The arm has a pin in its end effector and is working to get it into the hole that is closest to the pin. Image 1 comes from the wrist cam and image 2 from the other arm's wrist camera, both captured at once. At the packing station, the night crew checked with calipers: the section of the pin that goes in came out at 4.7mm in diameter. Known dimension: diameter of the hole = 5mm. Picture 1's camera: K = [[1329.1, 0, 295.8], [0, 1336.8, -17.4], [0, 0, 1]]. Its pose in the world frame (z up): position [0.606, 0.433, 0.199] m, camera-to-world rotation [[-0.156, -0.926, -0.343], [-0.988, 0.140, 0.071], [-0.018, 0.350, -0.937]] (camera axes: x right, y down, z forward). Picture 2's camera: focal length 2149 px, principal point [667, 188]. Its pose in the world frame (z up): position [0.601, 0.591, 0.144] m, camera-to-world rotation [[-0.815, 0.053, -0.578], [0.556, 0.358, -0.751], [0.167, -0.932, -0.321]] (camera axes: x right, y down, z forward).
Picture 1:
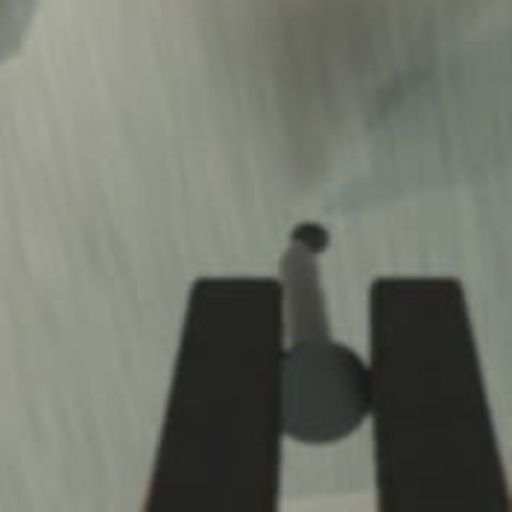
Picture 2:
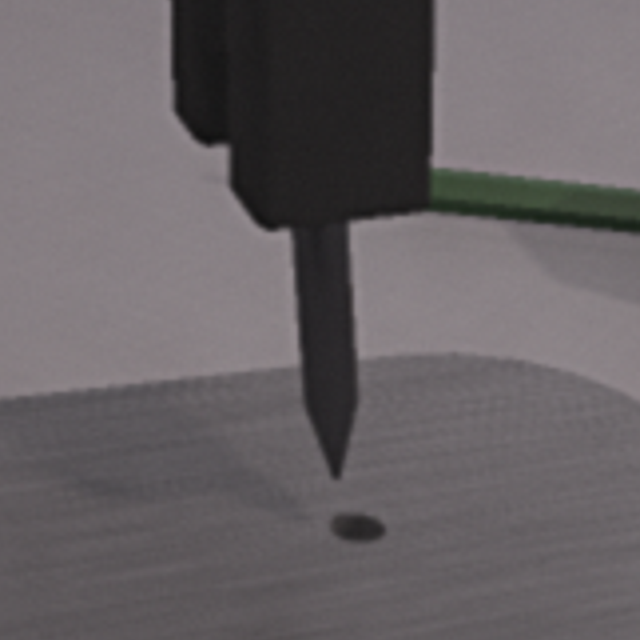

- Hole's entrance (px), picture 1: [309, 238]
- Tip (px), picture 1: [294, 242]
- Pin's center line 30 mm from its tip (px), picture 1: [313, 359]
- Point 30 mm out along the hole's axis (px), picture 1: [307, 390]
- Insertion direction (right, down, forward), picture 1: [0.02, -0.35, 0.94]
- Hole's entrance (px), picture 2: [356, 527]
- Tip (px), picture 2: [336, 478]
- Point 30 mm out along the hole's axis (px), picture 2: [401, 201]
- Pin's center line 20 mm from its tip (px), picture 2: [321, 253]
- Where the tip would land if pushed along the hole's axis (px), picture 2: [328, 540]
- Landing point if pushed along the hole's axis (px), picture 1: [295, 217]
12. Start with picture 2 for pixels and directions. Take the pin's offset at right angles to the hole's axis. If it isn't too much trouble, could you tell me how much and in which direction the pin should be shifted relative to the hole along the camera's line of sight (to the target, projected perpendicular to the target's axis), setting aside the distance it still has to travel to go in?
2.8 mm away from the camera
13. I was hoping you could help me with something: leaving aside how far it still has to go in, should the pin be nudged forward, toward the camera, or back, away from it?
back
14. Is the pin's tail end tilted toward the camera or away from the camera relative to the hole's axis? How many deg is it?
Away, 1.1°
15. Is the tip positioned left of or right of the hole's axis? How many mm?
Left, 2.2 mm
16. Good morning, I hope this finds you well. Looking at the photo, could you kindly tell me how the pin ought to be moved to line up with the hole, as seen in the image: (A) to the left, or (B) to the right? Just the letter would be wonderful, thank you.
B
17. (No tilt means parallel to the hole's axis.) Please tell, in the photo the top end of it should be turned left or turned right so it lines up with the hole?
right
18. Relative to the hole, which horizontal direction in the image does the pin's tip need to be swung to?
Left
